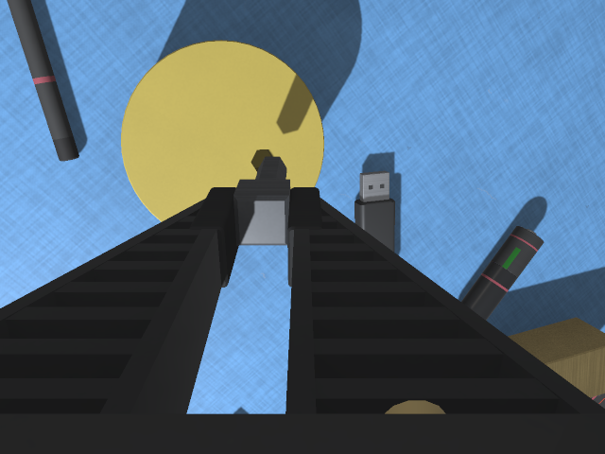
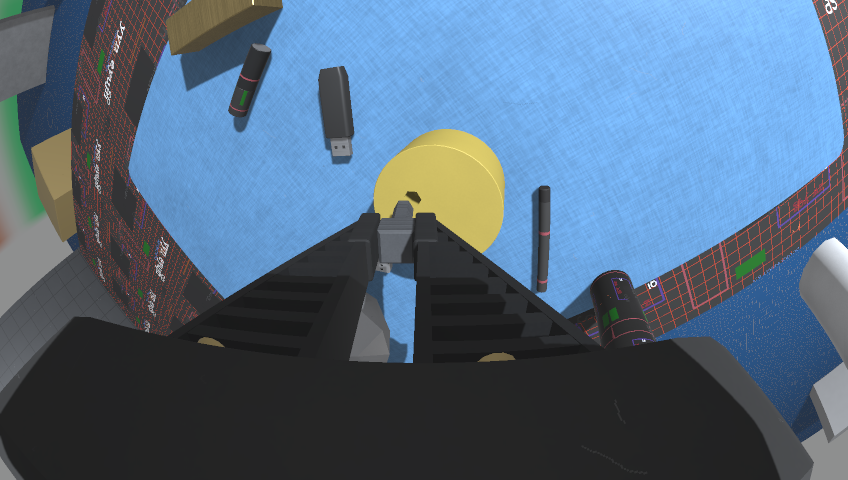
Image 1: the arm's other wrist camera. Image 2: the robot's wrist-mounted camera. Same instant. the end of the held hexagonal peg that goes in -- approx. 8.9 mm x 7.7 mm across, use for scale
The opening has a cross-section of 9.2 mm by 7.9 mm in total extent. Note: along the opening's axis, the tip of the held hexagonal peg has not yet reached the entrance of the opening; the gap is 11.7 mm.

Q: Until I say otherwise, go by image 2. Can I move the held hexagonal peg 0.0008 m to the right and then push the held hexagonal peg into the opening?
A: No. Swing the held hexagonal peg's tail end 14 deg to the left and 8 deg toward the bottom of the picture, pivoting on its tip. Then make that move, and guide it straight in.
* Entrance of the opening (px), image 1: (264, 161)
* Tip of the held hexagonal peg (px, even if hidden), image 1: (272, 167)
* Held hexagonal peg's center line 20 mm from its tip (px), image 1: (268, 189)
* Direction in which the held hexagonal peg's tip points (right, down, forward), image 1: [0.00, -0.40, 0.91]
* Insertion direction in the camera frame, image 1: [-0.24, -0.26, 0.93]
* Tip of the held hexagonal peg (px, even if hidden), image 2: (403, 208)
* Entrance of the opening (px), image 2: (412, 198)
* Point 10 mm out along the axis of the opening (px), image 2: (406, 207)
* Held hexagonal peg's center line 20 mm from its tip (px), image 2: (400, 223)
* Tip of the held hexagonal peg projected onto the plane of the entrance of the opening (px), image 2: (410, 197)
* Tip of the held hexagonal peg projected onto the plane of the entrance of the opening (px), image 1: (266, 162)
